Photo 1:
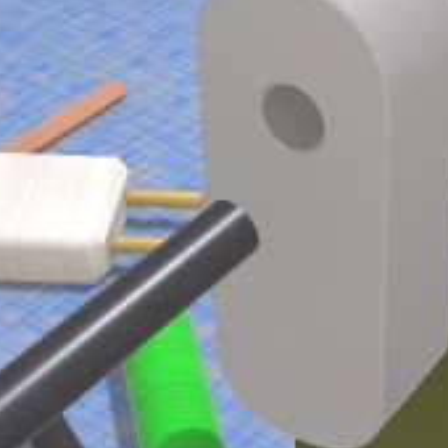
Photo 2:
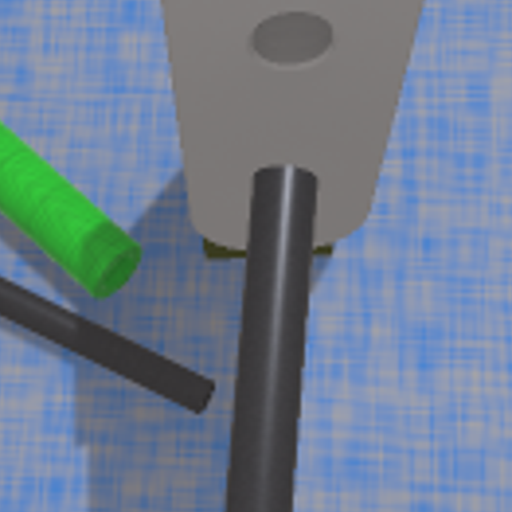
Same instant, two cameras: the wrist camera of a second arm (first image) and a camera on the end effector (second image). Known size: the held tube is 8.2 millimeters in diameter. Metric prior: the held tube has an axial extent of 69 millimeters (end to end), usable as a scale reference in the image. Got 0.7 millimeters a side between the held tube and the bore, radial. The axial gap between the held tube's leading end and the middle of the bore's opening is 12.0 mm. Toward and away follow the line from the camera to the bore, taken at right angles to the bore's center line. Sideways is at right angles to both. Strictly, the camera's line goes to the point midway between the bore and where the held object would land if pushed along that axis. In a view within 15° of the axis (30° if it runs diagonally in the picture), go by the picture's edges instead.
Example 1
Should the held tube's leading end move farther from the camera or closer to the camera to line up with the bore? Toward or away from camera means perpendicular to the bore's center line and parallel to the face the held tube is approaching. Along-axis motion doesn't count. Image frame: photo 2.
Closer
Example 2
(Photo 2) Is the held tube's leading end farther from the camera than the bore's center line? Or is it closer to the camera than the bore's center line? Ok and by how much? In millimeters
Farther, 9.9 mm
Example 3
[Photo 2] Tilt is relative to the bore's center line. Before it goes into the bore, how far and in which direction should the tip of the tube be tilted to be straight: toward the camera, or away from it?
5° away from the camera
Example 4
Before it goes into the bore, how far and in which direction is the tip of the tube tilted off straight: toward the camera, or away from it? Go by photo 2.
5° toward the camera
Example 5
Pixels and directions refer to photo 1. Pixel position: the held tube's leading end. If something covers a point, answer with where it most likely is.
(234, 227)
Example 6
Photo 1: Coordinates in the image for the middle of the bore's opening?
(290, 120)
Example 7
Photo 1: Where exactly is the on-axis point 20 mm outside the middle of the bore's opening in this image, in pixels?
(198, 194)
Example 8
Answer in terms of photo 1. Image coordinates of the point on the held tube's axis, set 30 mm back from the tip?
(63, 365)
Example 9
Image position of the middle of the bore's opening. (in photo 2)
(292, 42)
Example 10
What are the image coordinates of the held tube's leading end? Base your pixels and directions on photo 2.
(285, 180)
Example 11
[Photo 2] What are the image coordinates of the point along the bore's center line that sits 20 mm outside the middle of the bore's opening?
(299, 199)
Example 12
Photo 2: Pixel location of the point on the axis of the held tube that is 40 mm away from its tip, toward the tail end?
(259, 499)
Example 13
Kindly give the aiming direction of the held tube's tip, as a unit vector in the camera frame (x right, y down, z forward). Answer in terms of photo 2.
[0.09, -0.99, 0.12]
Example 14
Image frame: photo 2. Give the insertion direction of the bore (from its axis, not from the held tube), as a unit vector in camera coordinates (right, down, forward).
[-0.02, -0.98, 0.22]
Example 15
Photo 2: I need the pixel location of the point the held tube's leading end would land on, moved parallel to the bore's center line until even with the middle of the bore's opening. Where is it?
(282, 94)
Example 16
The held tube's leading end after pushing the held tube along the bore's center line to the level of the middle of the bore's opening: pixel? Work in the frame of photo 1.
(286, 182)
